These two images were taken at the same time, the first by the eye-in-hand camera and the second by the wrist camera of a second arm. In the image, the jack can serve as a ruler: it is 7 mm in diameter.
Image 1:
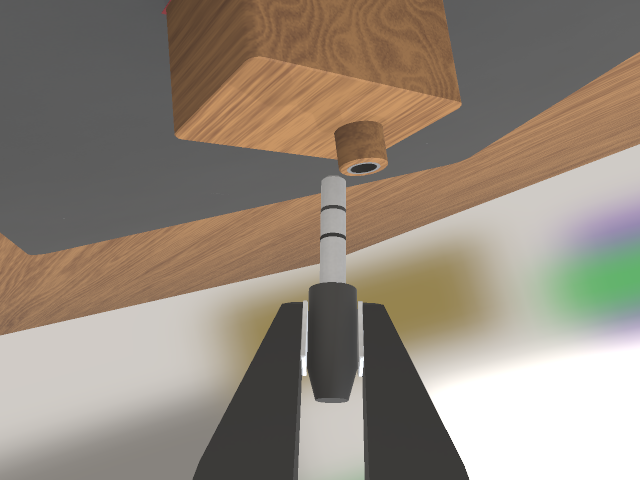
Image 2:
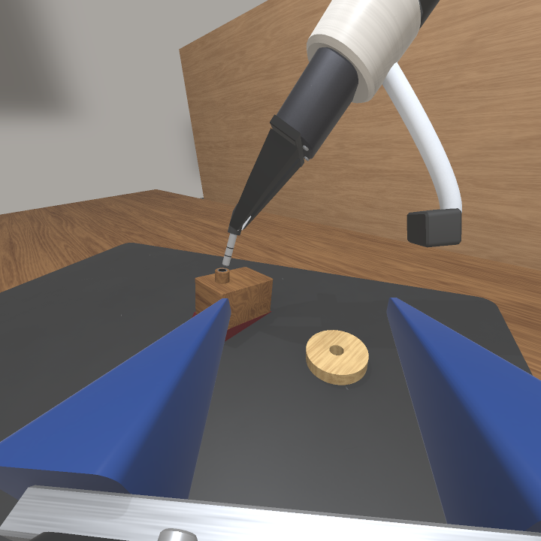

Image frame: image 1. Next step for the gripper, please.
Swing the grasped connector's tail end 6 degrees right and 11 degrees away from the camera, pivoting on its tip. Move the grasped connector 8.0 mm right. Then push it straight in.
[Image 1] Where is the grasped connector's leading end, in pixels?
(333, 179)
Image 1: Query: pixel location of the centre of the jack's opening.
(363, 168)
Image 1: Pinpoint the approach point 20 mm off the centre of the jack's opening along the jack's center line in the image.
(374, 243)
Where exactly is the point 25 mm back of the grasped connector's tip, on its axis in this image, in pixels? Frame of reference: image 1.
(332, 270)
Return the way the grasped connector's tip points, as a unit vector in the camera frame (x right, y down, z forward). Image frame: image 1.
[0.02, -0.92, 0.40]
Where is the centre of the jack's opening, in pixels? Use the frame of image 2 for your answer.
(222, 270)
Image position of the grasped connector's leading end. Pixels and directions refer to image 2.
(225, 265)
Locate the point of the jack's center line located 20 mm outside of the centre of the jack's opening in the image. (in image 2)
(222, 248)
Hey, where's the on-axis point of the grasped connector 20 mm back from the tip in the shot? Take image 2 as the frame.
(230, 244)
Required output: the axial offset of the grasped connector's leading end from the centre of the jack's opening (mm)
1.9
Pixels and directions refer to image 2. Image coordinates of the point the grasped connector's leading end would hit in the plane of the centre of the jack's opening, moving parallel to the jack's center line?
(225, 267)
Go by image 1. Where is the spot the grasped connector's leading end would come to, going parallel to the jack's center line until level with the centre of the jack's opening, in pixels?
(332, 171)
